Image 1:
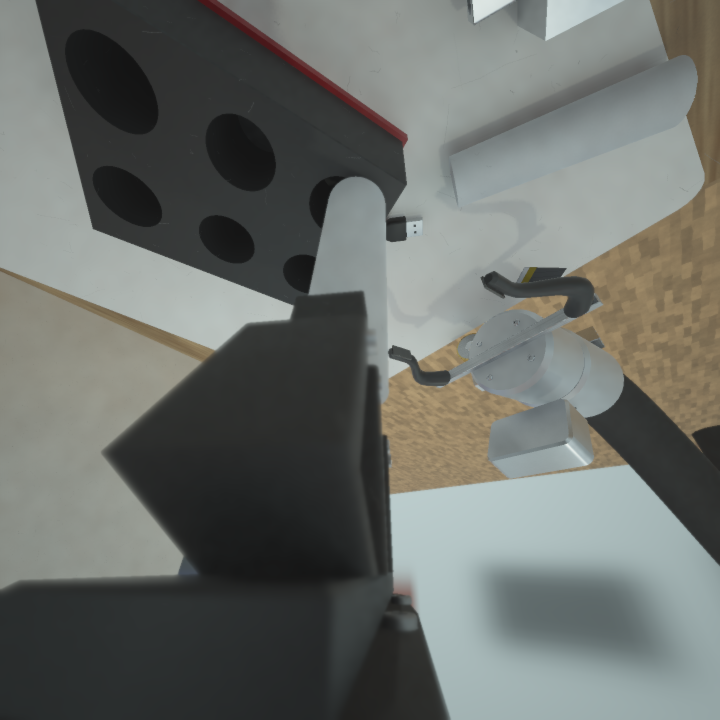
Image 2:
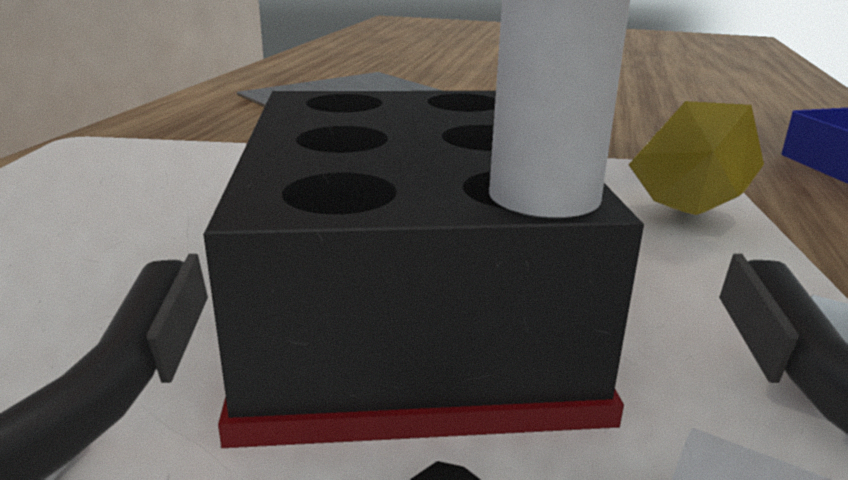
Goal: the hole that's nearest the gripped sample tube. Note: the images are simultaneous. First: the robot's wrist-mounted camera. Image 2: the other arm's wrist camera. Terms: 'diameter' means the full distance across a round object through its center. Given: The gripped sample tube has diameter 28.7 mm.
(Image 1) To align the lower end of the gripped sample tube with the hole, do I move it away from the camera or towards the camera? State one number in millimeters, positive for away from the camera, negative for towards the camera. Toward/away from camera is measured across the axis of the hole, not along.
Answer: 2.5
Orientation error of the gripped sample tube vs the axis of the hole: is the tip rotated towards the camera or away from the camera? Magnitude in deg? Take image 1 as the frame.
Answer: 0.0°
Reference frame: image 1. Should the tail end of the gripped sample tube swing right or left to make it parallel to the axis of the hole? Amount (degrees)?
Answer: 0.0°
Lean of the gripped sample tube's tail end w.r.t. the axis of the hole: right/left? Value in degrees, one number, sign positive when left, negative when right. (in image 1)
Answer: 0.0
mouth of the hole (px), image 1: (338, 208)
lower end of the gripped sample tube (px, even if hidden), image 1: (356, 206)
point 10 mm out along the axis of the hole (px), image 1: (337, 219)
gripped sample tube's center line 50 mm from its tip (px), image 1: (350, 269)
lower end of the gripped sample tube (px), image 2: (544, 198)
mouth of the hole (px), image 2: (518, 188)
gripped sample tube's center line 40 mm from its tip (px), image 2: (560, 40)
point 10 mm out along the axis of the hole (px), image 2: (521, 153)
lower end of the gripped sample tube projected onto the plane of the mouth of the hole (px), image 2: (544, 199)
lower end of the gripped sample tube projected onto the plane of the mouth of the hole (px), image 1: (356, 206)
